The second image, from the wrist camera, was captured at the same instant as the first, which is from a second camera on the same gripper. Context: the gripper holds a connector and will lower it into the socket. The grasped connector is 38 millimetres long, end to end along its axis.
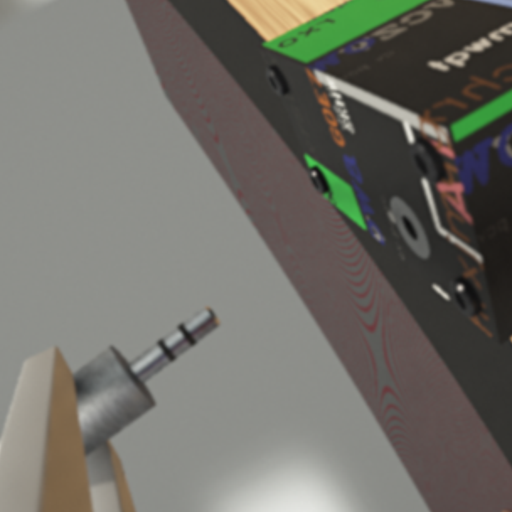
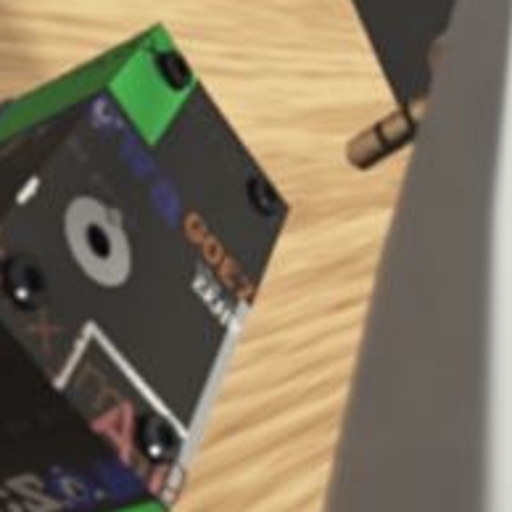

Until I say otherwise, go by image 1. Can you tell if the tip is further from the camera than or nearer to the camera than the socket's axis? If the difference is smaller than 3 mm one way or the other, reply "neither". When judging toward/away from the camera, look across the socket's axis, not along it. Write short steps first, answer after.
Image 1: tip at [214, 313], socket at [410, 227]
Image 2: tip at [353, 157], socket at [98, 241]
Let g be the gap along the axis, d the offset away from image 1's camera, and s the offset downward in image 1
s ≈ -3.0 mm
In image 1 it looks 28.7 mm out along the axis: 0.95 g + 0.31 d = 28.7
In image 2 it looks 3.0 mm across the axis (down is positive): -0.81 d - 0.59 s = 3.0
Solving: g = 30.7 mm, d = -1.5 mm
So: neither

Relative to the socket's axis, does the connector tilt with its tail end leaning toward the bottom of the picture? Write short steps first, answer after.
Tip at [214, 313]
20 mm back along its center line: [99, 400]
If it were straight, that would be at [86, 381]
The difference has a component of 22.6 px toward the bottom of the picture
At about 7.17 px/mm, that's 22.6 / 7.17 = 3.2 mm
Its tail end leans asin(3.2 / 20) = 9° that way, so its tip points toward the top of the picture
So: yes

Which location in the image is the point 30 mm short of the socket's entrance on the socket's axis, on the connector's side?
[229, 330]

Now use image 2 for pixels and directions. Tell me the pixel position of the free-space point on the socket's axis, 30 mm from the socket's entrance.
[328, 136]

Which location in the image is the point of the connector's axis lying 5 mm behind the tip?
[392, 133]

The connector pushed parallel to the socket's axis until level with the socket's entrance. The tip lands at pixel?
[117, 263]

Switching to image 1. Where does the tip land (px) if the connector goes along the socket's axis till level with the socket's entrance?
[402, 207]
